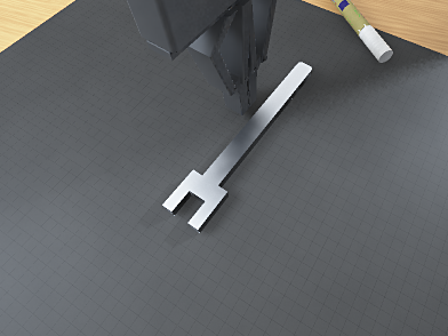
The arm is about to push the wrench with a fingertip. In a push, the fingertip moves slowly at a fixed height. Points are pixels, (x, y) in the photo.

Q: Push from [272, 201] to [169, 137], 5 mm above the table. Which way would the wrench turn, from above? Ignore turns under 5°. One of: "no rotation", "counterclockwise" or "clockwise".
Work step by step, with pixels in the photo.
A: In the photo, it goes mostly left.
The center of mass is at [246, 139].
The push's line passes below the center of mass.
Pushing left, below the center of mass, turns it clockwise.
Answer: clockwise
